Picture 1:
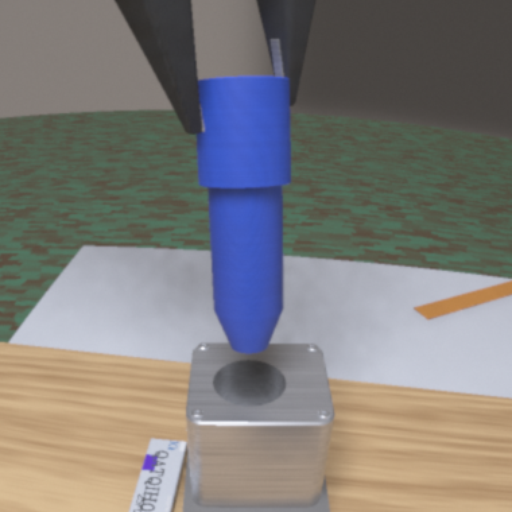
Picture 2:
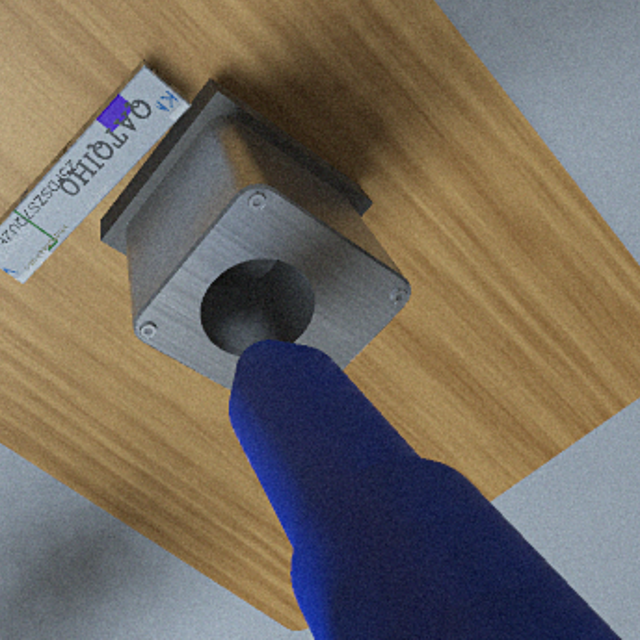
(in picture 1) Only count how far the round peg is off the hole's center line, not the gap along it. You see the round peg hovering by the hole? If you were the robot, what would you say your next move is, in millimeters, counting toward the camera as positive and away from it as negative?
-4 mm
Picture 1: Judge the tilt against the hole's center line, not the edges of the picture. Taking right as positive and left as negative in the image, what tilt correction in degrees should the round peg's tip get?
-3°
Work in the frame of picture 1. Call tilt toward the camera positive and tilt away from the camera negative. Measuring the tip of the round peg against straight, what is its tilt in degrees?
+12°
